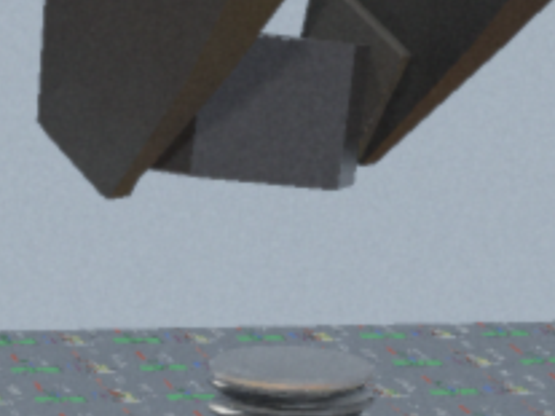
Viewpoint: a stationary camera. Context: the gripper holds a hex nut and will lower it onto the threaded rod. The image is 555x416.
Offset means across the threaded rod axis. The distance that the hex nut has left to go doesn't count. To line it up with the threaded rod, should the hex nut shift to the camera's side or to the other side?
the camera's side
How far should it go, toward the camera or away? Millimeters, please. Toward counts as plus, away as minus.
+12.9 mm
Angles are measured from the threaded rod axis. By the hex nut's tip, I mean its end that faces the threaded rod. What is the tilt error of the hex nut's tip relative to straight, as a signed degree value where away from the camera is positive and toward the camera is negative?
-7°
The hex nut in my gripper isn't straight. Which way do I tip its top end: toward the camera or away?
Toward the camera.
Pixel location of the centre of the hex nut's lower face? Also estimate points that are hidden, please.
(211, 171)
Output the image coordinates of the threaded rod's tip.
(291, 362)
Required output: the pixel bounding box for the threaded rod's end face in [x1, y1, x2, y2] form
[213, 345, 369, 379]
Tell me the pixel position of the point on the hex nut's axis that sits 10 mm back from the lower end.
(220, 102)
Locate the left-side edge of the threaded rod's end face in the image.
(213, 359)
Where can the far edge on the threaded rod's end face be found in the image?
(290, 346)
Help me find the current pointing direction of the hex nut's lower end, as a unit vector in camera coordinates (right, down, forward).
[-0.11, 0.99, 0.07]
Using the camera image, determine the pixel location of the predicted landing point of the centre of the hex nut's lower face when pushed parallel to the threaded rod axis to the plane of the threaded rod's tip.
(207, 340)
